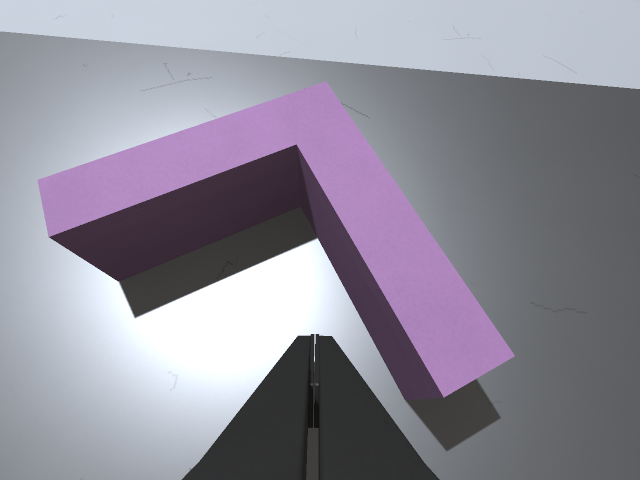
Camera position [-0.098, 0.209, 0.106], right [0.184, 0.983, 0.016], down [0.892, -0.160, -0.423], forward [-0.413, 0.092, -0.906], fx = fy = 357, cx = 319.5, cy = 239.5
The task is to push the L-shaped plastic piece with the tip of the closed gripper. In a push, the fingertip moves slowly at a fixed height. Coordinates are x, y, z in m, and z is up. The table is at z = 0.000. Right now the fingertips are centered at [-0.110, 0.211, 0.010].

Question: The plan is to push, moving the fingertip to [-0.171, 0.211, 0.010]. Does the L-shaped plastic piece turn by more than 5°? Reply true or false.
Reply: false

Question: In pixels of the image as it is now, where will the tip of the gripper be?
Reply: [280, 162]

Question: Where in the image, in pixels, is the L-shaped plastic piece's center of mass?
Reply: [289, 218]

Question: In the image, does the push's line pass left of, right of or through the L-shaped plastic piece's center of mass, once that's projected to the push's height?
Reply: Through it

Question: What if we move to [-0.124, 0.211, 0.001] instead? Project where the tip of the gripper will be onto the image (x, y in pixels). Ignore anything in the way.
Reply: [306, 306]
